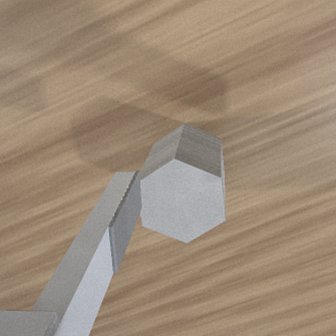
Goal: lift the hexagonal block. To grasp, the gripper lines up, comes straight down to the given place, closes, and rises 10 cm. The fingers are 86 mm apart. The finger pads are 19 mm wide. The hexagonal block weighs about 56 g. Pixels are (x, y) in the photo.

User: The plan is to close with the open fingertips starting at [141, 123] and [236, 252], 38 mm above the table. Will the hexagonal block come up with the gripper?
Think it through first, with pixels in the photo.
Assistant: Way in: clear.
The fingers overlap it by 4 mm from their tips.
Width at the pads: 42 mm
Once gripped, the pads press on it head-on.
Weight: about 56 g
Center of mass: [185, 177], 6 mm horizontally from the middle of where it's gripped
The pads can hold that.
Answer: Yes.
